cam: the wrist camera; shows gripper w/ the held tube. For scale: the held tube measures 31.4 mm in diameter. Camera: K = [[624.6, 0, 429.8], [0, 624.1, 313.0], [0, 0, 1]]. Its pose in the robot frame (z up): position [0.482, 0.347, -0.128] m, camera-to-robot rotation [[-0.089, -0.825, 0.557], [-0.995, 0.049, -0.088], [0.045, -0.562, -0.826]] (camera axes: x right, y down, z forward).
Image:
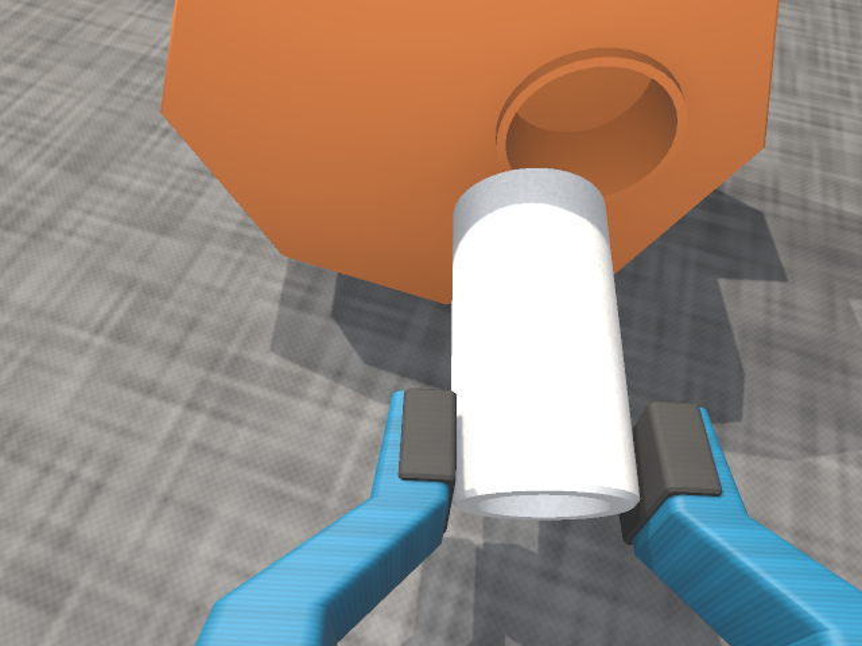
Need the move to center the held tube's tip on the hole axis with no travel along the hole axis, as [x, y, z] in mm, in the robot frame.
[-1.1, -9.0, 17.2]
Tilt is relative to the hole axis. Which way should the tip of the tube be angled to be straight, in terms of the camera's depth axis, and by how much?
Away from the camera, 7.9°
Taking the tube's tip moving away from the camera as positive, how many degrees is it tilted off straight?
-7.9°
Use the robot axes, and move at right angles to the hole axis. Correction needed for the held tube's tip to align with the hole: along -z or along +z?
+z
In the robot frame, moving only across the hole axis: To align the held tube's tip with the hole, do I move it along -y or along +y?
-y
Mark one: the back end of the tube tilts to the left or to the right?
left
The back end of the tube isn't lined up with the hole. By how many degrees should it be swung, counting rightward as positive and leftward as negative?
+1.8°
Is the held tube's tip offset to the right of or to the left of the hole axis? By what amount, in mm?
left, 14 mm
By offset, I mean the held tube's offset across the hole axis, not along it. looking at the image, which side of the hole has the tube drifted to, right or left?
left
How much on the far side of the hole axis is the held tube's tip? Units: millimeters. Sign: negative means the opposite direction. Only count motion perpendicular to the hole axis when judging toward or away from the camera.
+14
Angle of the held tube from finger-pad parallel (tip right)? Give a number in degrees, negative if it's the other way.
-1.0
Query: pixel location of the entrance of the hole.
(589, 140)
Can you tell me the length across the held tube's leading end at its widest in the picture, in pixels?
152 px
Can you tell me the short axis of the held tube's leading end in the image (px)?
87 px
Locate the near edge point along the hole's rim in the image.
(585, 68)
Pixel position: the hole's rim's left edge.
(506, 154)
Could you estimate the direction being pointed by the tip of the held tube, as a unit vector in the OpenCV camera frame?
[0.03, -0.90, 0.44]
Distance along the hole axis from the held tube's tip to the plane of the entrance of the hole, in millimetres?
4 mm
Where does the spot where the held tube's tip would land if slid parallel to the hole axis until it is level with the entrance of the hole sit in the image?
(526, 201)
